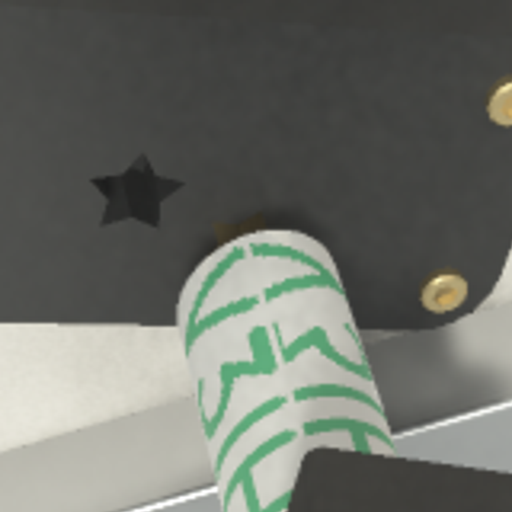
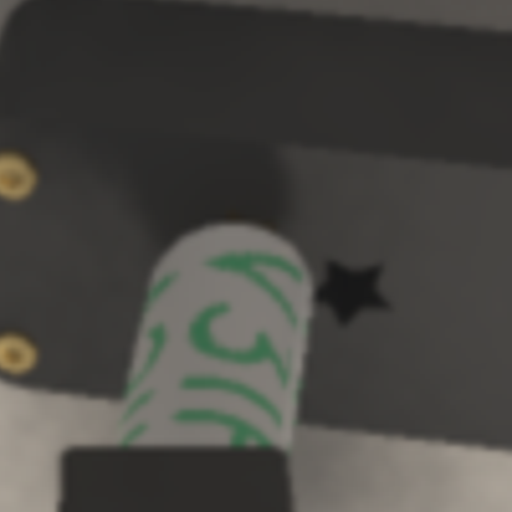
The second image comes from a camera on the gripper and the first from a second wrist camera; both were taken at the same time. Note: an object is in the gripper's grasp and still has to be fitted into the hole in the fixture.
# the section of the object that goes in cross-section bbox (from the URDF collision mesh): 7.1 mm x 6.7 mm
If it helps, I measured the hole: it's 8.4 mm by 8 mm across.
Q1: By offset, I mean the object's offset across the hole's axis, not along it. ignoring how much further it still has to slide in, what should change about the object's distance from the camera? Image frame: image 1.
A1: make it closer
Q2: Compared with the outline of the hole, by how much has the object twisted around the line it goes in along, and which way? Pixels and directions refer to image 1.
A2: Clockwise, 18°.
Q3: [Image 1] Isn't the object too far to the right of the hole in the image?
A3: Yes
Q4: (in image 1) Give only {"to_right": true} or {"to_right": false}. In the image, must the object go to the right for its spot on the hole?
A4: {"to_right": false}
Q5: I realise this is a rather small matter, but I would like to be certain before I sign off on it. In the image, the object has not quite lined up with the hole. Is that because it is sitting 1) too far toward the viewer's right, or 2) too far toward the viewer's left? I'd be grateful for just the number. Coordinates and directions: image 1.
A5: 1
